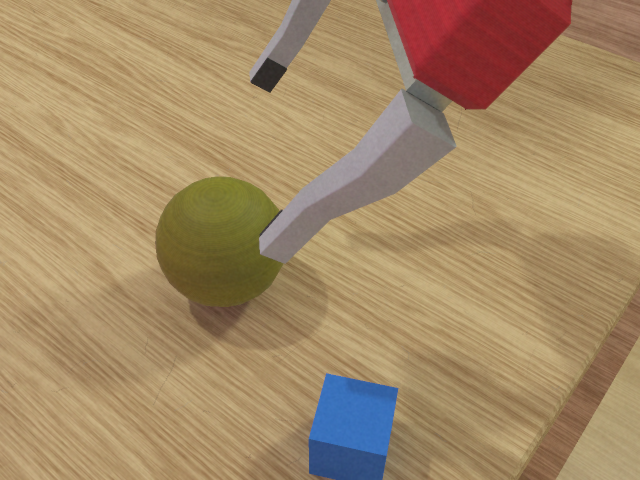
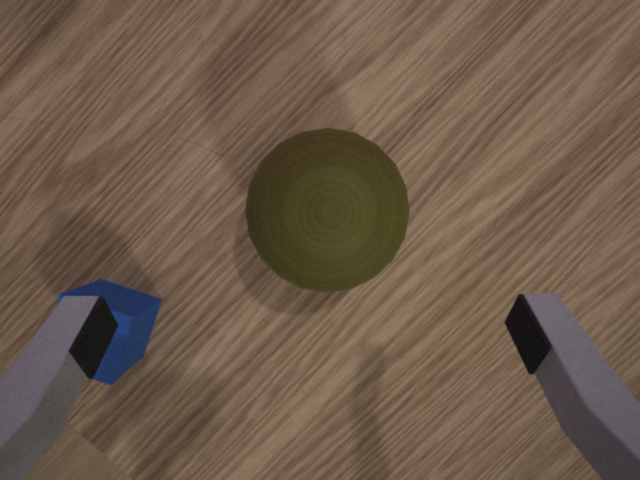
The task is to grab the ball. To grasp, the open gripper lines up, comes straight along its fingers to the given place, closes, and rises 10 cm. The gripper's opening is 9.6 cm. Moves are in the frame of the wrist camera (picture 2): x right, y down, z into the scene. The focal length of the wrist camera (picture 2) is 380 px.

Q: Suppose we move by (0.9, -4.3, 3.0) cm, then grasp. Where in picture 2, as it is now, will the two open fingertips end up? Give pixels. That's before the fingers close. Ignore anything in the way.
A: (191, 158) and (491, 158)

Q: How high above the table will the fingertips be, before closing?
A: 5.1 cm

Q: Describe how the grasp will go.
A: It slips out of the fingers as they lift.
